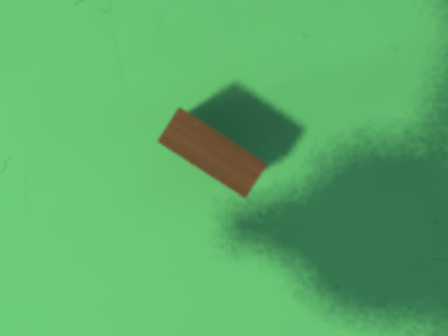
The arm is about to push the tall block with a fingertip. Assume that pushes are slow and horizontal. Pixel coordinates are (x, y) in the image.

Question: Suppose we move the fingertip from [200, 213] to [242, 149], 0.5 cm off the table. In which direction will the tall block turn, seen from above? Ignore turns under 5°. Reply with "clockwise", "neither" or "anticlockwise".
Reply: anticlockwise
